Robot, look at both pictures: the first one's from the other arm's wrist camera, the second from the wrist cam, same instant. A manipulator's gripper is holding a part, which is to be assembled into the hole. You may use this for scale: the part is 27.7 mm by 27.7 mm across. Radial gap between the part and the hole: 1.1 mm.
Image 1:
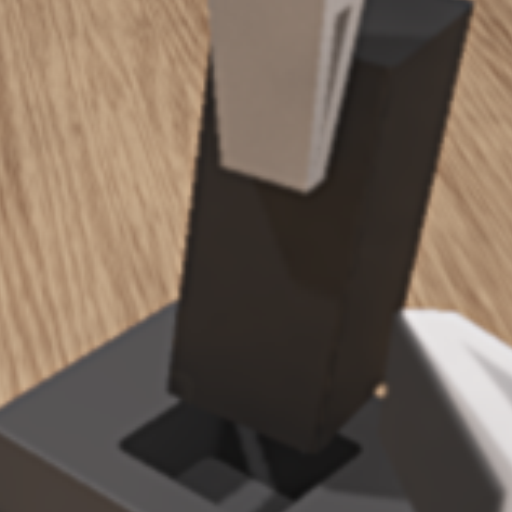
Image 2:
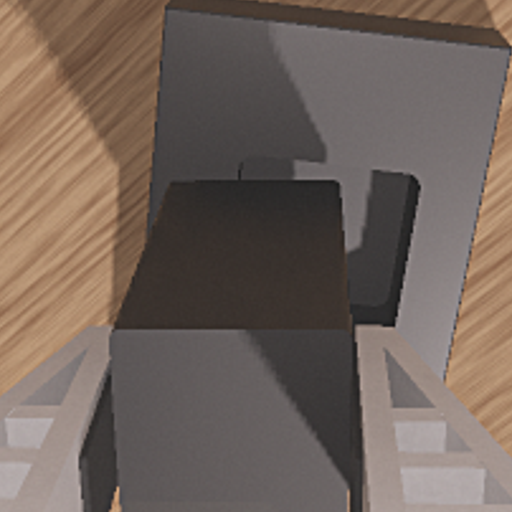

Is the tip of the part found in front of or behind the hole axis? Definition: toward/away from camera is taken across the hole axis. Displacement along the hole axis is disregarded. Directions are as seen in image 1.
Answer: Behind
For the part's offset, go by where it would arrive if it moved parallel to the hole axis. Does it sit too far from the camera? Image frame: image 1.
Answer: Yes.
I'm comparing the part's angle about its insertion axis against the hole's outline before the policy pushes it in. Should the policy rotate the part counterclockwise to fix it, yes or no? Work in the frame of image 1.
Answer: No.
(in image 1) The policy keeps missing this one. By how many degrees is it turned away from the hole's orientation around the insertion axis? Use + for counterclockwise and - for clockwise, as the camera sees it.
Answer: 7°
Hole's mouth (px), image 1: (239, 446)
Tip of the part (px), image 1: (278, 383)
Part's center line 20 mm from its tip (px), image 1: (296, 281)
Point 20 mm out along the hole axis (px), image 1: (256, 347)
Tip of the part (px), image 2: (254, 263)
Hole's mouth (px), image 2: (318, 251)
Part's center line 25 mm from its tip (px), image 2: (247, 317)
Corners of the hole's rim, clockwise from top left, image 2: (240, 153), (422, 175), (392, 344), (221, 323)
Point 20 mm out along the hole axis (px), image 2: (319, 291)
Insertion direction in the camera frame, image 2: [0.08, -0.44, 0.89]
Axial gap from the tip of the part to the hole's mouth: 7 mm
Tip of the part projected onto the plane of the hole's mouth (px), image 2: (256, 250)
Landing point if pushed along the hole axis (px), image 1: (271, 417)
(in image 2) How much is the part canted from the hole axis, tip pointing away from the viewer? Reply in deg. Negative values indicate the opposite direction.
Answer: 0
